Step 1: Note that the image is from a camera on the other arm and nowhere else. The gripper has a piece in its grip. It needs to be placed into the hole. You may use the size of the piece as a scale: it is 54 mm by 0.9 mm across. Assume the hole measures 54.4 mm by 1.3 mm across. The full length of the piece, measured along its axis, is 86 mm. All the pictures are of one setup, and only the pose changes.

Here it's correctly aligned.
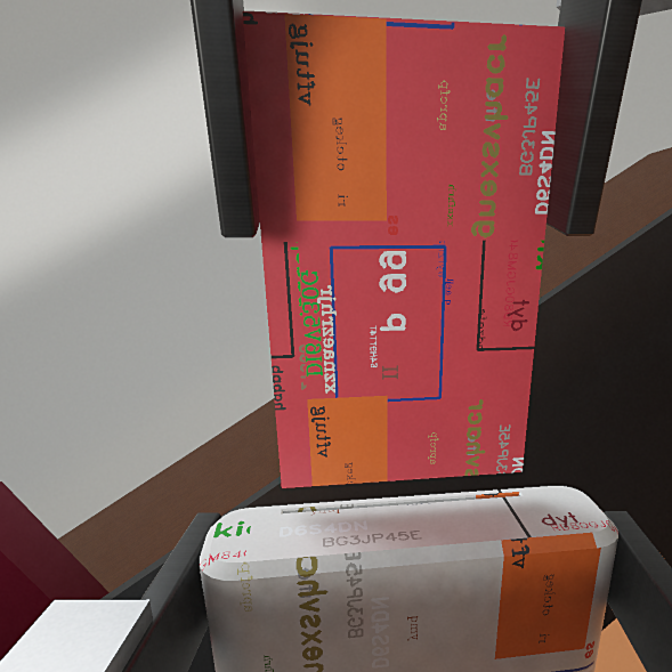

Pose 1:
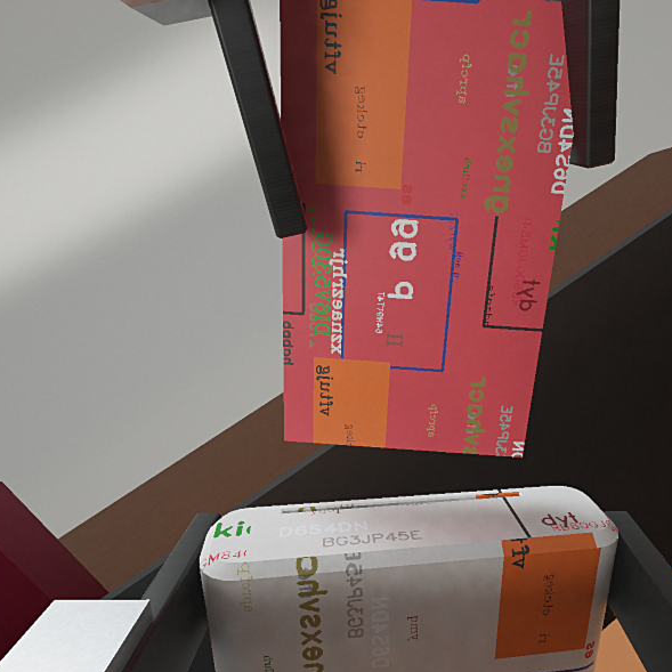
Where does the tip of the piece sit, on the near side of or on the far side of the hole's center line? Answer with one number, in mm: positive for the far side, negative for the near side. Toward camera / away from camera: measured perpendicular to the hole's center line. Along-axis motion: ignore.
4.7
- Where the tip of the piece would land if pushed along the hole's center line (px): (402,491)
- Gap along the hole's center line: 11.1 mm
